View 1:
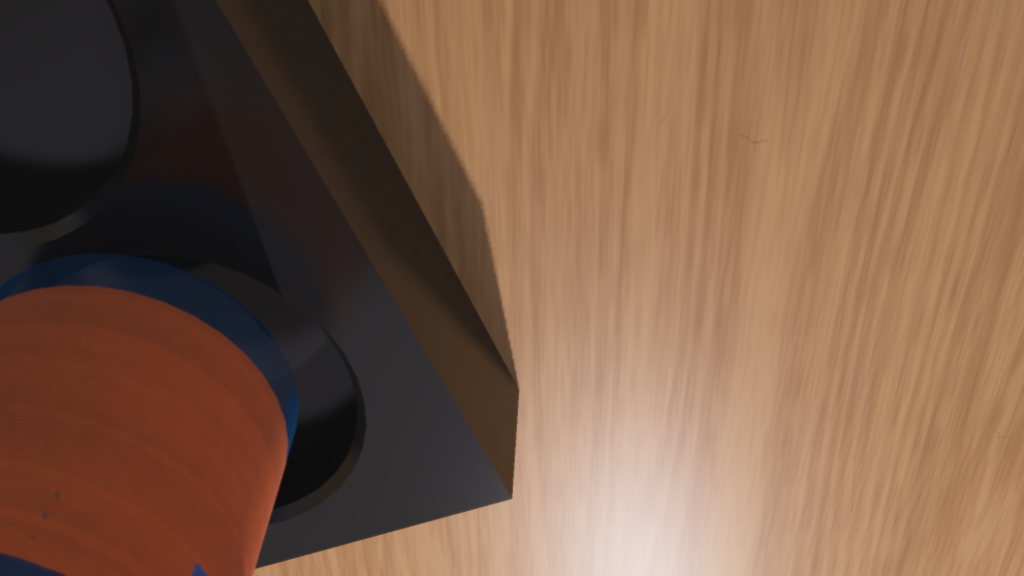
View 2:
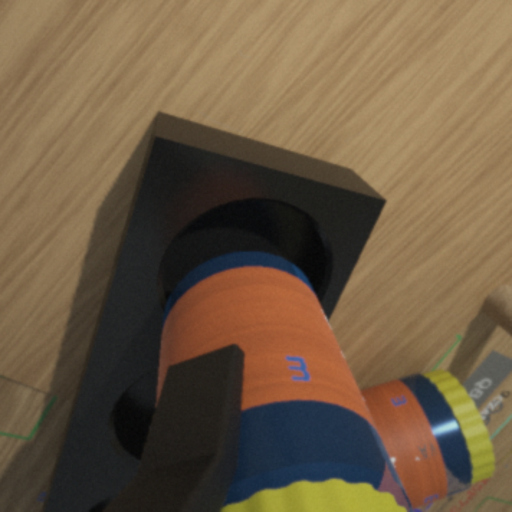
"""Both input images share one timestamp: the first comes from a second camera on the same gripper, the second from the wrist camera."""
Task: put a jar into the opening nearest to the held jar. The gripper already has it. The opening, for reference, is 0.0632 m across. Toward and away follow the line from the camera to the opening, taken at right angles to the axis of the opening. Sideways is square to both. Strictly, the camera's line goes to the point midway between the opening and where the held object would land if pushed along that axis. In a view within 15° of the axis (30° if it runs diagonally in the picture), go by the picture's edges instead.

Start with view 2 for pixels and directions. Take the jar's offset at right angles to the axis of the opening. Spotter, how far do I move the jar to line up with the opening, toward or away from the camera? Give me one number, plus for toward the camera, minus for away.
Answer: +9.1 mm
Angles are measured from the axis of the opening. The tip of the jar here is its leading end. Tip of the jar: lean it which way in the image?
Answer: Left
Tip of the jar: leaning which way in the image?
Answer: Right
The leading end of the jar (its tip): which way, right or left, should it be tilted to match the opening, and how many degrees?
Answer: Left, 2°
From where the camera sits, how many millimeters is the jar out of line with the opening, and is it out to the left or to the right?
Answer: 6.1 mm, to the left
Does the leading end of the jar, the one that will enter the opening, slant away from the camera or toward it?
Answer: away
